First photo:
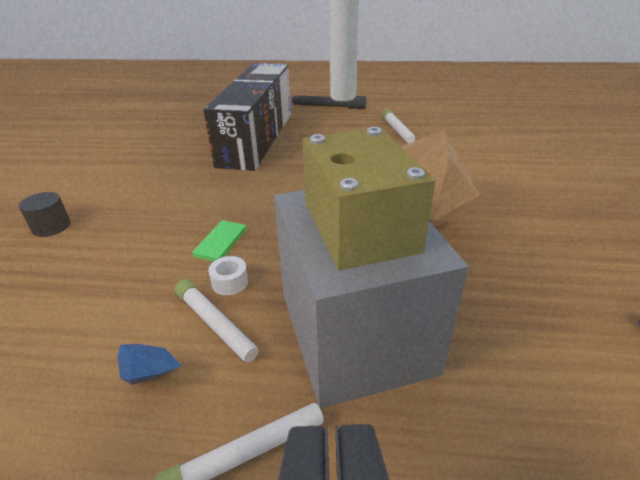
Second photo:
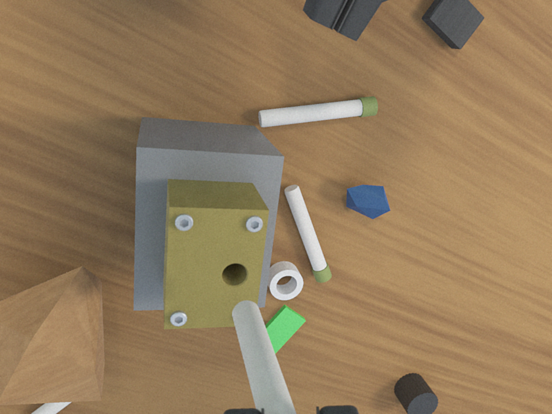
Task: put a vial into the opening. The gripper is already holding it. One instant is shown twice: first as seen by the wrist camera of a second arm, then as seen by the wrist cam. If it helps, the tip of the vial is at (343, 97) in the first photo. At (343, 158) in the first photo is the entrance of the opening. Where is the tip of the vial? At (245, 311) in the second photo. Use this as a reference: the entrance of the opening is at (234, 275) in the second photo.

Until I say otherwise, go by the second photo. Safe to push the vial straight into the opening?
No. Move the vial 1 mm towards the camera. Then slide it straight in.
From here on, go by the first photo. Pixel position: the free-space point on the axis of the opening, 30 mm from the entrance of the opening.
(344, 83)
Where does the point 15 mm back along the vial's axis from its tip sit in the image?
(343, 54)
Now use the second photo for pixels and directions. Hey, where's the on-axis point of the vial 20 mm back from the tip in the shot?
(256, 346)
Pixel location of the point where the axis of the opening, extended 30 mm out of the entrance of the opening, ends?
(247, 317)
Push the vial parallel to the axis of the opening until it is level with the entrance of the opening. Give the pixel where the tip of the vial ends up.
(234, 276)
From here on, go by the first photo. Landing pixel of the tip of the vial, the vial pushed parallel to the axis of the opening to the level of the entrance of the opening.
(342, 157)
